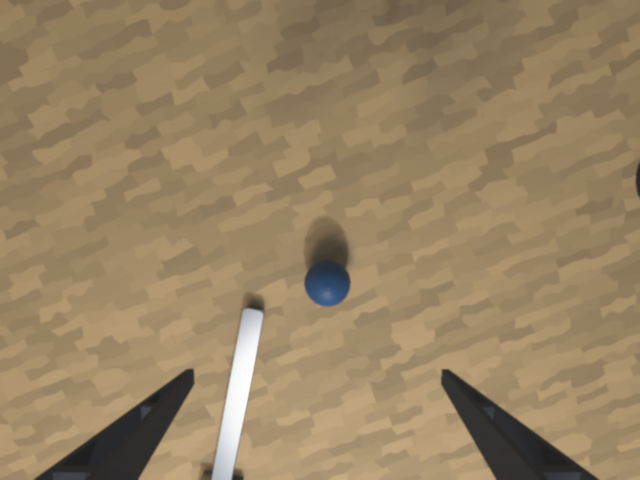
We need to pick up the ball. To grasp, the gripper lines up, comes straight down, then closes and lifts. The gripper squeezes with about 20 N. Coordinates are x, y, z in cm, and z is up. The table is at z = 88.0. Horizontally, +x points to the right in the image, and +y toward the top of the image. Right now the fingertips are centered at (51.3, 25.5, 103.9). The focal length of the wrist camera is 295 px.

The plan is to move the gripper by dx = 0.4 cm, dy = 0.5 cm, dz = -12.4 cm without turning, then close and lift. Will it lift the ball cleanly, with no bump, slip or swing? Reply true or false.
false

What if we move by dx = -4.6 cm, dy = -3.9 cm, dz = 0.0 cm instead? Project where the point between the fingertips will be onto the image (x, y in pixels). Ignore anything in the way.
(215, 459)

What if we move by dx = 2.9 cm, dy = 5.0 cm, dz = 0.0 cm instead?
(388, 262)
